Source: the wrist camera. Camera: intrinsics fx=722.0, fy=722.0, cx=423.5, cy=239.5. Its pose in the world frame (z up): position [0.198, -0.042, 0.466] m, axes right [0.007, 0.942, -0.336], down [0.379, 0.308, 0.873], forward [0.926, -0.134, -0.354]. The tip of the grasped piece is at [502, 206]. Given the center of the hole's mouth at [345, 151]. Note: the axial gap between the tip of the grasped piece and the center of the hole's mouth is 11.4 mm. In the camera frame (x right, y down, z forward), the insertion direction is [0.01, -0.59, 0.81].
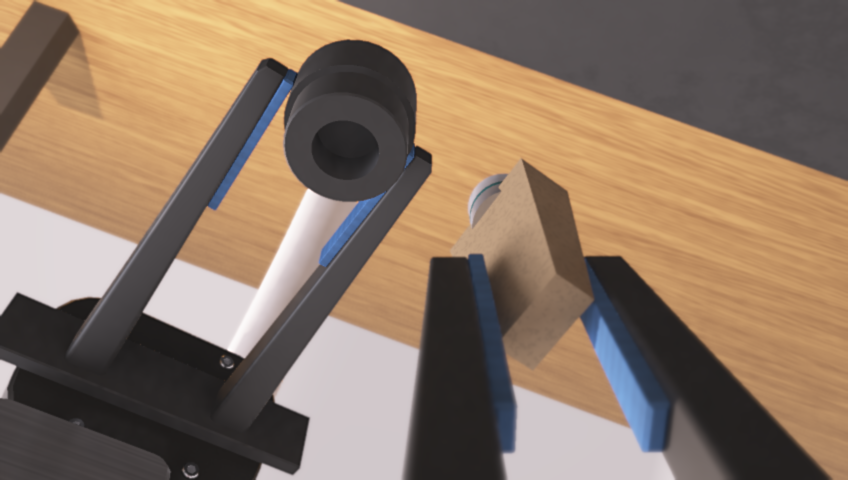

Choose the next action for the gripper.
Tilt the grasped piece's rear end 16.3° away from the camera, pivoting on its tip. Shift the grasped piece 30.9 mm left and 4.9 mm toward the camera. Then guide it straight in.
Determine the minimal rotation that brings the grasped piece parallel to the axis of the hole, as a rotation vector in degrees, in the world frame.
[1, 15, -5]
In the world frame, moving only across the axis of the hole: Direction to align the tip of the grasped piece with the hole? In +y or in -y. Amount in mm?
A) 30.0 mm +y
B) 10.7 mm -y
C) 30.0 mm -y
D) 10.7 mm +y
C
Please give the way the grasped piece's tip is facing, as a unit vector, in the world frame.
[0.74, -0.23, -0.63]
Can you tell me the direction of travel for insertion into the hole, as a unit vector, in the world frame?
[0.52, -0.28, -0.80]
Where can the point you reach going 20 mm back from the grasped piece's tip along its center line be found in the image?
[515, 242]
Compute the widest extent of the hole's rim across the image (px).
68
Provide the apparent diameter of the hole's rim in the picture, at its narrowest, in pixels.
59
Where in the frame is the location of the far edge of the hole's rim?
[346, 180]
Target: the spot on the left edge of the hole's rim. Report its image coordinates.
[311, 150]
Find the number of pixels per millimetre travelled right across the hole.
5.0
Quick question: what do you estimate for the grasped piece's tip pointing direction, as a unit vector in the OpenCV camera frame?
[0.00, -0.34, 0.94]
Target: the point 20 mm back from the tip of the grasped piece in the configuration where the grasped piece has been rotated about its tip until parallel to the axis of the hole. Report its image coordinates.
[511, 271]
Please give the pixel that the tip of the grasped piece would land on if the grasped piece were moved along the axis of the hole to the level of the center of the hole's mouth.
[498, 175]
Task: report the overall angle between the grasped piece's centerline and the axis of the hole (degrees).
16.3
